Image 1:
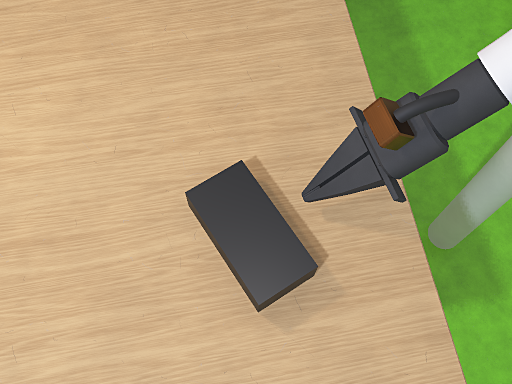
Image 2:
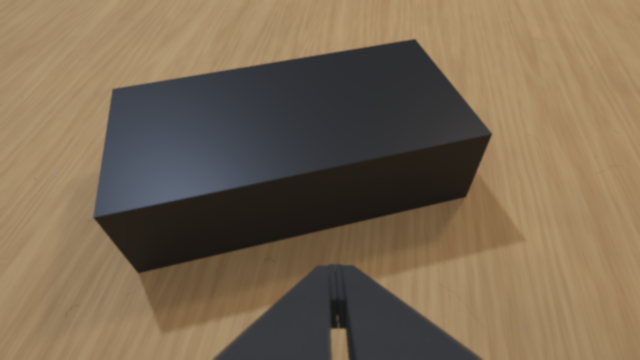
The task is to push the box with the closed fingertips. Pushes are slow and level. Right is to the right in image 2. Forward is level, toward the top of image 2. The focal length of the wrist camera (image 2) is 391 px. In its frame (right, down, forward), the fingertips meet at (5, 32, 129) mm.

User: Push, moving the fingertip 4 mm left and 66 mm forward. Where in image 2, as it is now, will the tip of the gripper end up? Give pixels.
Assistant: (323, 138)

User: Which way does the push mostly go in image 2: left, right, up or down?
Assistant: up

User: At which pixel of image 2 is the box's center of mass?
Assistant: (291, 143)

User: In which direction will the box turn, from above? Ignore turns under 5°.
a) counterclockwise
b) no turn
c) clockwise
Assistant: a

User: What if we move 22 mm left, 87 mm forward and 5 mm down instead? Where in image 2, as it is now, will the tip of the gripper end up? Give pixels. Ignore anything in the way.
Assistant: (285, 117)

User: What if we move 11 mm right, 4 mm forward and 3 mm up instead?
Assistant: (368, 259)

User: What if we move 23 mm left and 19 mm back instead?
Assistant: (259, 336)

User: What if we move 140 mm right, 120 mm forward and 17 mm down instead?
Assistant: (580, 90)

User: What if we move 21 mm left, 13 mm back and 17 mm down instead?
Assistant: (275, 335)
